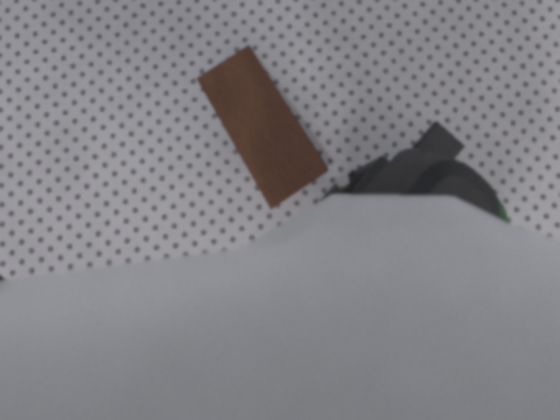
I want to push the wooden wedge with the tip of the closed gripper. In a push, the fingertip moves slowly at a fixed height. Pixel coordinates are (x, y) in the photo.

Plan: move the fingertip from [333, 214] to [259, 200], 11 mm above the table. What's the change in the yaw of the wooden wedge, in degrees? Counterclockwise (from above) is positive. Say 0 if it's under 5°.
-24
